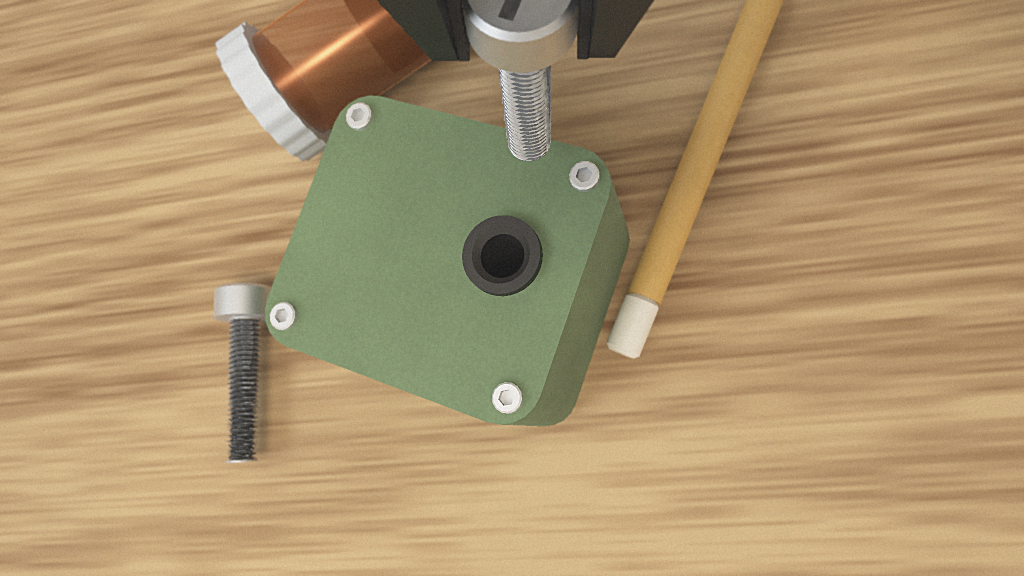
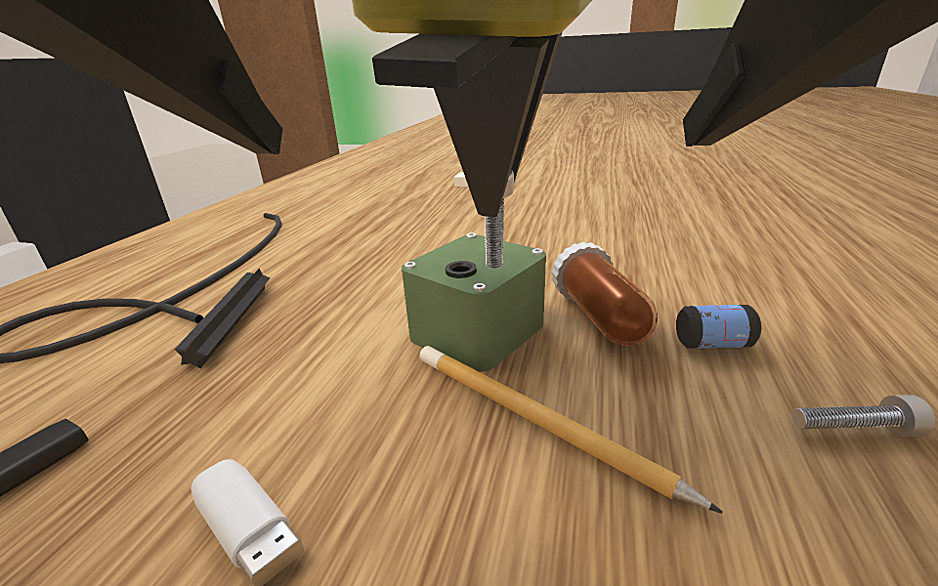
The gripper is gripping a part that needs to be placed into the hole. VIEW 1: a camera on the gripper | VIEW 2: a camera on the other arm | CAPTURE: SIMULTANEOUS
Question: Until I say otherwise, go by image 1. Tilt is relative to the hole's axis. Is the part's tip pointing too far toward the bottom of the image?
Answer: Yes

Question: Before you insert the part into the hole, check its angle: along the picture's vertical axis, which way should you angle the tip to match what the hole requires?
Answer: Up

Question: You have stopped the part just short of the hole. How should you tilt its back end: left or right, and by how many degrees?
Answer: Left, 11°

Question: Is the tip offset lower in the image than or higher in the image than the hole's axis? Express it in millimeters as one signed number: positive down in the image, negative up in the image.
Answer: -18.9
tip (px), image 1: [529, 142]
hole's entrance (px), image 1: [500, 254]
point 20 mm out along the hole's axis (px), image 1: [470, 226]
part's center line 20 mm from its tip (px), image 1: [525, 85]
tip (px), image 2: [494, 264]
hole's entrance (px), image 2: [460, 267]
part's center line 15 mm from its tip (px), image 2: [494, 235]
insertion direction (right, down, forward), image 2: [0.04, 0.89, 0.46]
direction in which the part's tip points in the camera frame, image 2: [0.03, 0.78, 0.63]
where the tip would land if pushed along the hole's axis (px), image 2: [494, 277]
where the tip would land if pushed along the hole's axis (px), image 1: [536, 155]
